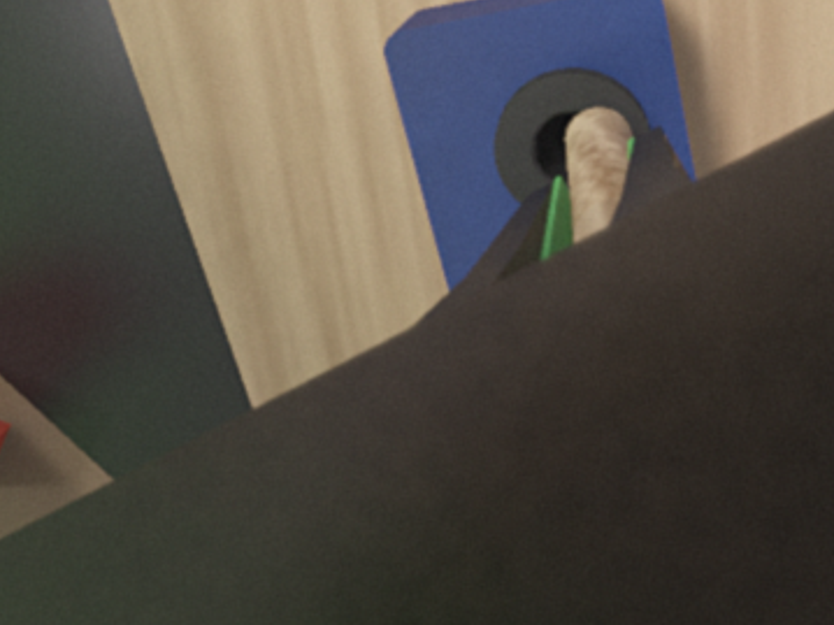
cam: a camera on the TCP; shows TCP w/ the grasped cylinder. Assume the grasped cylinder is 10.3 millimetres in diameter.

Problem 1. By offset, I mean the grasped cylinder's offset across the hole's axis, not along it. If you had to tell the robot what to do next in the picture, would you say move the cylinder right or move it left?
I'd say move it left.

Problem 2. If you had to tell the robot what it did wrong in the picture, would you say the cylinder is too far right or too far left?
I'd say it's too far right.

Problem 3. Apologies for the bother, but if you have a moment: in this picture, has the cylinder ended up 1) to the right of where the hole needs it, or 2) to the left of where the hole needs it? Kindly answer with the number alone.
1

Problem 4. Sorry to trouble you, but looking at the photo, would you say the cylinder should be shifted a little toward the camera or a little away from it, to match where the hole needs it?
away

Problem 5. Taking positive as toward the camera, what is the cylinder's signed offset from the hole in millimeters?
+2.2 mm

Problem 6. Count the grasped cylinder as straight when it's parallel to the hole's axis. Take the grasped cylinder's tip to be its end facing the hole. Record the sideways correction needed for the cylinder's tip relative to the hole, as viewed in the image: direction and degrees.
Right, 4°

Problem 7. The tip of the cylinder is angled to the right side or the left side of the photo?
It is angled to the left side.
